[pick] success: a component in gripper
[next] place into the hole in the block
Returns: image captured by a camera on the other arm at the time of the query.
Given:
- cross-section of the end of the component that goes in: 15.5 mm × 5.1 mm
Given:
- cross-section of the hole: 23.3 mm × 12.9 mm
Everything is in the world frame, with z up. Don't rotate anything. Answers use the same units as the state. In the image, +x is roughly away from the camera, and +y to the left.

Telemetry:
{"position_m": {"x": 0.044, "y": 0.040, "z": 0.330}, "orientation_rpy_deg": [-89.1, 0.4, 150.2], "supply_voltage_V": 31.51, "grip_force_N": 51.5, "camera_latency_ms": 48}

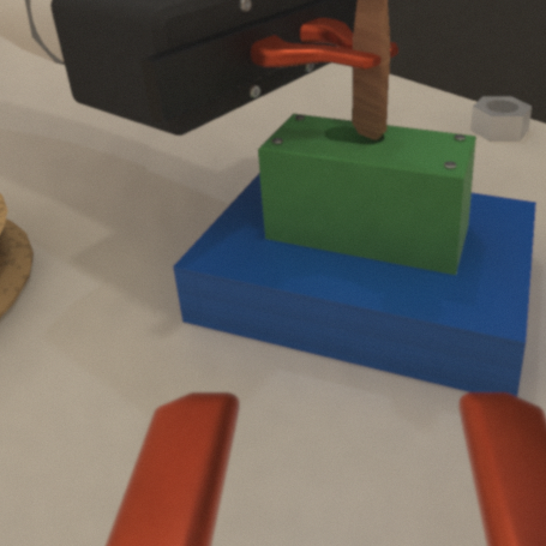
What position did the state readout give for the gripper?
{"x": 0.044, "y": 0.040, "z": 0.330}
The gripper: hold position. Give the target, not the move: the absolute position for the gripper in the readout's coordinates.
{"x": 0.044, "y": 0.040, "z": 0.330}
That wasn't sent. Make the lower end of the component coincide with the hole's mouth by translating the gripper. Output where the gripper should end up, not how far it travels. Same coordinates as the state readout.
{"x": 0.045, "y": 0.046, "z": 0.330}
